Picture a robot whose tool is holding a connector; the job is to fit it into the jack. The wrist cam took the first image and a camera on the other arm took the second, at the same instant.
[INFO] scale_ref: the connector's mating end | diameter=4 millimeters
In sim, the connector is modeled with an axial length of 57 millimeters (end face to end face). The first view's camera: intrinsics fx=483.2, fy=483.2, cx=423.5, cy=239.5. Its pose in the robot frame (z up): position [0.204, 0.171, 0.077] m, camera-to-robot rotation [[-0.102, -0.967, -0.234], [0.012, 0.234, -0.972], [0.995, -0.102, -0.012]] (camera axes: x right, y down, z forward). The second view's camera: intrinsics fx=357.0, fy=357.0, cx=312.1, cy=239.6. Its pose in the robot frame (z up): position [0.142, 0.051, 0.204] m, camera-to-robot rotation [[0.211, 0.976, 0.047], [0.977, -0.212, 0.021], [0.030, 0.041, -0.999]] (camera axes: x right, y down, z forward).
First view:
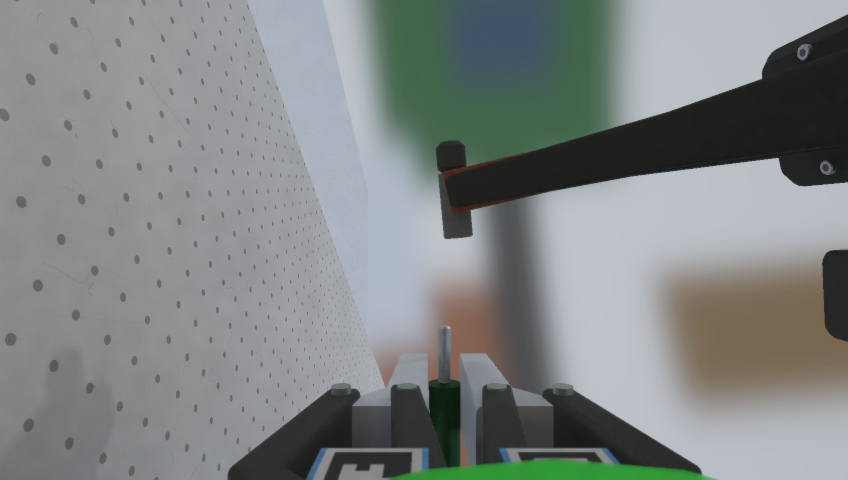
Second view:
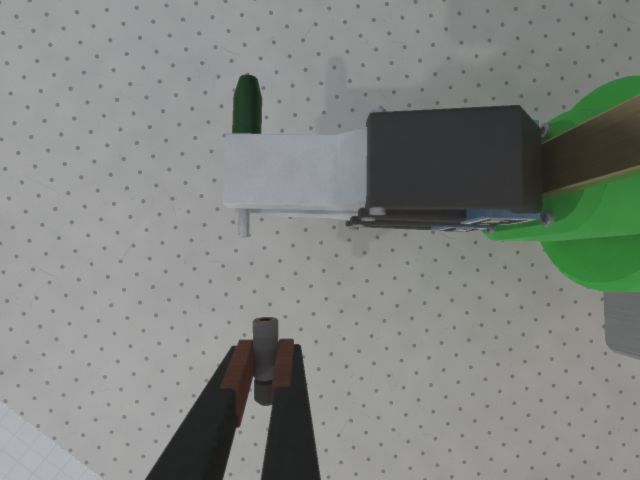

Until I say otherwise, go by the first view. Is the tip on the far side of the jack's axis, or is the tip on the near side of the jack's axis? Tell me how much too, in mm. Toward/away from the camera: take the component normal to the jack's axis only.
8 mm to the far side

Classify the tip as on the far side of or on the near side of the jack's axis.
Far side

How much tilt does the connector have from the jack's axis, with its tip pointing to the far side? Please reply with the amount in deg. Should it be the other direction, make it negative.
+2

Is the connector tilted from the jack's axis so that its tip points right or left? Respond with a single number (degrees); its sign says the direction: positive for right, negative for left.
+5
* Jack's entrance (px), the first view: [458, 237]
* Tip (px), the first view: [444, 326]
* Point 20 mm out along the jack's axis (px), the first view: [464, 304]
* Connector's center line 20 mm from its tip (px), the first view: [444, 389]
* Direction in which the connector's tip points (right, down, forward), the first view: [0.00, -1.00, 0.00]
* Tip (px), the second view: [243, 237]
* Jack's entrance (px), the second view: [265, 319]
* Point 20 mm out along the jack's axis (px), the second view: [264, 260]
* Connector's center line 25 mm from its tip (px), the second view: [245, 167]
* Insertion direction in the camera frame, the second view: [0.02, 1.00, 0.03]
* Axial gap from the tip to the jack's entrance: 28 mm
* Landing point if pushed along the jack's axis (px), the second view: [245, 315]
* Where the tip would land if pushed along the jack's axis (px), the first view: [436, 238]

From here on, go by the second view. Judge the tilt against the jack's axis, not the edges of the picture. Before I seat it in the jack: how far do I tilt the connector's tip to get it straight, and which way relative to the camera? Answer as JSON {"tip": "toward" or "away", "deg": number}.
{"tip": "away", "deg": 5}

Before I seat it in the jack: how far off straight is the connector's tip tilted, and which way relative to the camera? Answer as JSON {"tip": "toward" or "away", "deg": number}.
{"tip": "toward", "deg": 5}

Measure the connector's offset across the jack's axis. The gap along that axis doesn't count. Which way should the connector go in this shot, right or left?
It should go right.

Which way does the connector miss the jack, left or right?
left
